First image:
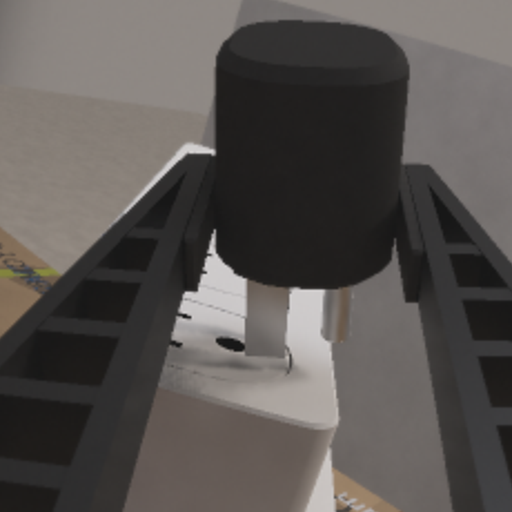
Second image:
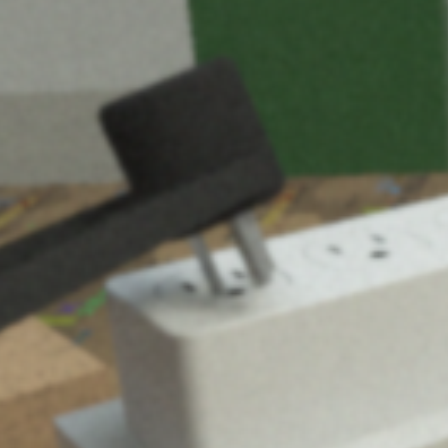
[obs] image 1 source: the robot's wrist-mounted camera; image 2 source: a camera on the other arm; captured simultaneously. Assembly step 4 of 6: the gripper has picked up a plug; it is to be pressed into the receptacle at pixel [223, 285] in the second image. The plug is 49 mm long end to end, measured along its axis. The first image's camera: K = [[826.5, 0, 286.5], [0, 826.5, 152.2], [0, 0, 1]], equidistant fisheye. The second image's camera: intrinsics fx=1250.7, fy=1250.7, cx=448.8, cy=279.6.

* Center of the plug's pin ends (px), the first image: (299, 335)
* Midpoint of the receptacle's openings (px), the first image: (196, 334)
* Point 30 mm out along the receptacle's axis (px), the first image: (246, 159)
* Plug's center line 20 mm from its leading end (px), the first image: (304, 225)
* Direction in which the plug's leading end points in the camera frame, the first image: [-0.04, 0.93, 0.36]
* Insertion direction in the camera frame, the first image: [-0.28, 0.95, 0.14]
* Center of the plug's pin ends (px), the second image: (254, 284)
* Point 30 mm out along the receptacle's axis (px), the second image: (207, 161)
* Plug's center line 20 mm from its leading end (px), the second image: (217, 202)
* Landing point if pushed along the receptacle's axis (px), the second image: (256, 303)
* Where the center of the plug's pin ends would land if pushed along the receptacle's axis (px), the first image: (291, 358)

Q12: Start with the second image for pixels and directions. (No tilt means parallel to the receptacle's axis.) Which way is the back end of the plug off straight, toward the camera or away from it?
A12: Away from the camera, by 8°.

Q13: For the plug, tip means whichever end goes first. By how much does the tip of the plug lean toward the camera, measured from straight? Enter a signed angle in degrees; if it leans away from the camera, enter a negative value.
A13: 8°

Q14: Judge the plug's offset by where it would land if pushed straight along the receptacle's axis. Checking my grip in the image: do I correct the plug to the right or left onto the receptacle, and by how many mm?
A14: Left, 7.1 mm

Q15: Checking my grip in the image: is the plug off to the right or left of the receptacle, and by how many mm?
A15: Right, 7.1 mm

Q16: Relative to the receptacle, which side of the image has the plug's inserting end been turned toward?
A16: Right

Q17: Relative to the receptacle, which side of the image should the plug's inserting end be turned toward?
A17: Left

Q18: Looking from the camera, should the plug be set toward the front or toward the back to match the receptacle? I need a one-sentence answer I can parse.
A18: It should be set toward the back.
